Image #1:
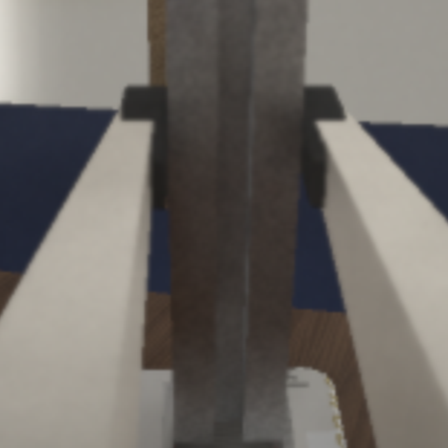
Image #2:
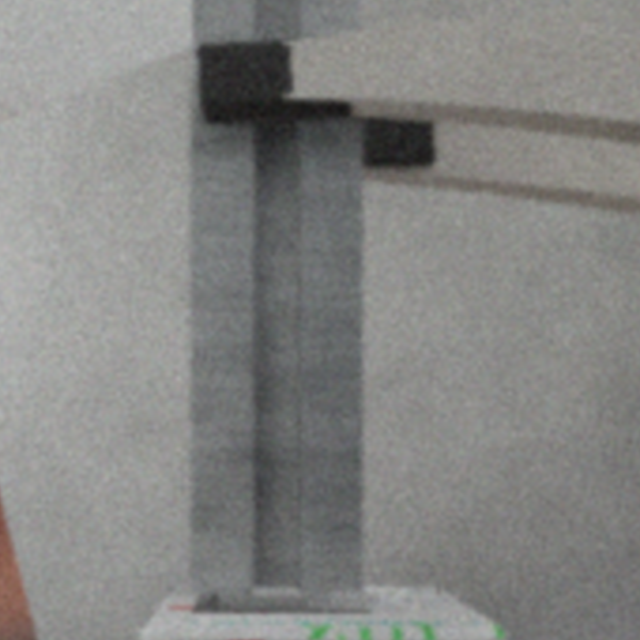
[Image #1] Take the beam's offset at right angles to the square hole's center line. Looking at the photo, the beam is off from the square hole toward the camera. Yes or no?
No
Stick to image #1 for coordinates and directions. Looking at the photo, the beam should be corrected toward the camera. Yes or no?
Yes
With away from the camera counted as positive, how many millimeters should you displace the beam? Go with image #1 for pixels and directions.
-2.4 mm
